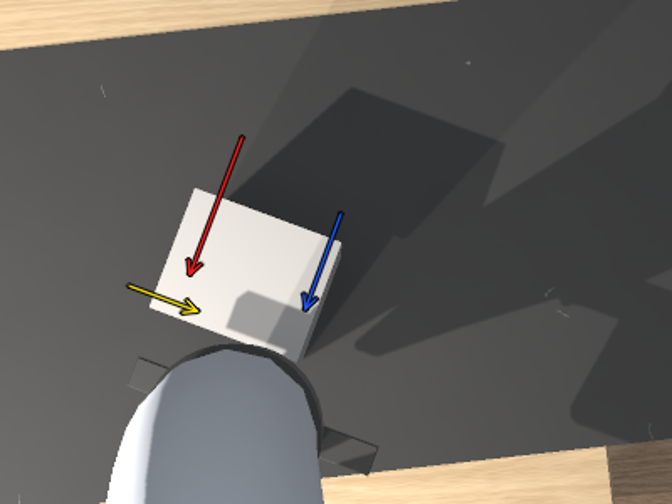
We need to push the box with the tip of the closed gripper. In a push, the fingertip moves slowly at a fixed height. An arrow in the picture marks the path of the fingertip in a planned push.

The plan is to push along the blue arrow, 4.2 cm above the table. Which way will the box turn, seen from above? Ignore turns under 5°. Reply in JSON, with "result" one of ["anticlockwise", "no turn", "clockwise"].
{"result": "clockwise"}
